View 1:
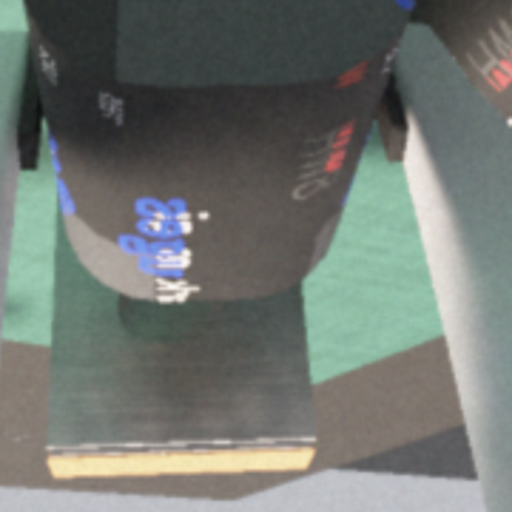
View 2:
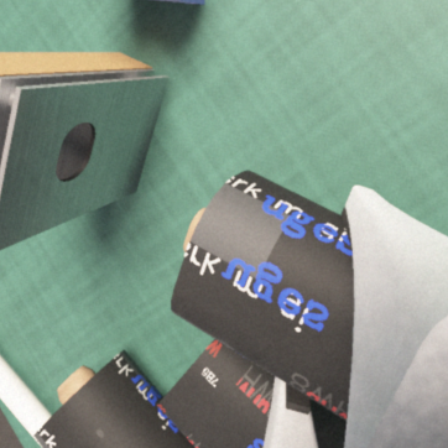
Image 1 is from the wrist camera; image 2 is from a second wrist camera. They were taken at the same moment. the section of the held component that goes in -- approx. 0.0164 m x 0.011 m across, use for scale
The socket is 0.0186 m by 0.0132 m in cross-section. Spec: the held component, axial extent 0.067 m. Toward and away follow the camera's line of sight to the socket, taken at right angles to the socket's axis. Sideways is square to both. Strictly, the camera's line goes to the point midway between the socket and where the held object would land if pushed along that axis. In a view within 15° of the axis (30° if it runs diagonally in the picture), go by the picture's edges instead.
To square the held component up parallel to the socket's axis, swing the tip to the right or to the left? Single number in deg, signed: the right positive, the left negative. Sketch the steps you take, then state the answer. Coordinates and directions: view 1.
Tip at (200, 203)
50 mm back along its center line: (212, 27)
If it were straight, that would be at (212, 27)
The difference has a component of 0.0 px to the right
At about 8.83 px/mm, that's 0.0 / 8.83 = 0.0 mm
Its back end leans asin(0.0 / 50) = 0° that way
Answer: 0
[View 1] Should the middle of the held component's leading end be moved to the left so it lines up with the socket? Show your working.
Tip at (200, 203), socket at (169, 305)
Gap along the axis ≈ 41.0 mm
Pushed straight in, it lands at (194, 293)
Its miss has a component of 24.3 px to the right
Scale that way ≈ 5.55 px/mm
Offset = 24.3 / 5.55 = 4.4 mm
Answer: yes
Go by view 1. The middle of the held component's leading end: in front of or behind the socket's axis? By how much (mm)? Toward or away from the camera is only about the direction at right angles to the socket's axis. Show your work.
View 1: tip at (200, 203), socket at (169, 305)
View 2: tip at (195, 229), socket at (76, 152)
Let g be the gap along the axis, d the offset away from view 1's camera, and s the offset to the right in view 1
s ≈ 4.4 mm
In view 1 it looks 14.7 mm out along the axis: 0.31 g + 0.95 d - 0.03 s = 14.7
In view 2 it looks 36.0 mm out along the axis: 0.82 g + 0.51 d + 0.25 s = 36.0
Solving: g = 41.2 mm, d = 2.2 mm
Answer: behind, 2.2 mm
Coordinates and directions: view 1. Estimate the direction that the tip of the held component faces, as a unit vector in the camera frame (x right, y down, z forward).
[-0.03, 0.57, 0.82]
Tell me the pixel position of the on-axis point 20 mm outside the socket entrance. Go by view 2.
(132, 182)
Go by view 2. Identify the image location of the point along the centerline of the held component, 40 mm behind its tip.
(332, 305)
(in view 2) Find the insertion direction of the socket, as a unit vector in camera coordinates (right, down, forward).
[-0.87, -0.40, 0.28]
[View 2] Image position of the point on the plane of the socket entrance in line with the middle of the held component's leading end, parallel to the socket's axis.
(78, 164)
